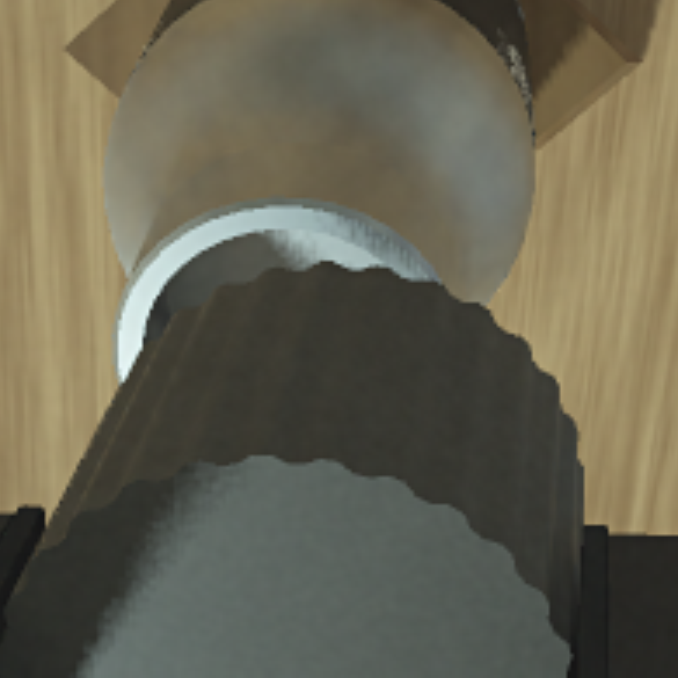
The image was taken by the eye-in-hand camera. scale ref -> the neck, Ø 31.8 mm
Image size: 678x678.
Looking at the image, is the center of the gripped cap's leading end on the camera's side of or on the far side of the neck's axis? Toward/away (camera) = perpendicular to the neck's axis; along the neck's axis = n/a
camera's side
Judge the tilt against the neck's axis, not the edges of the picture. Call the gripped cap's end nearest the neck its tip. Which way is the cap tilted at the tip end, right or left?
Right
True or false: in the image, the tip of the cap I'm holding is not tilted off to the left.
True
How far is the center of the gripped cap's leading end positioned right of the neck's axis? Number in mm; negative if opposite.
+7
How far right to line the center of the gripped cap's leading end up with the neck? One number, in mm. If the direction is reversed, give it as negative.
-7
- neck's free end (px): (286, 354)
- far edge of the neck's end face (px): (264, 491)
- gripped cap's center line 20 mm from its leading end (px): (294, 673)
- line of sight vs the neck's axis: 35.8°
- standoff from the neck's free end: 18 mm
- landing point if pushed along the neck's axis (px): (362, 339)
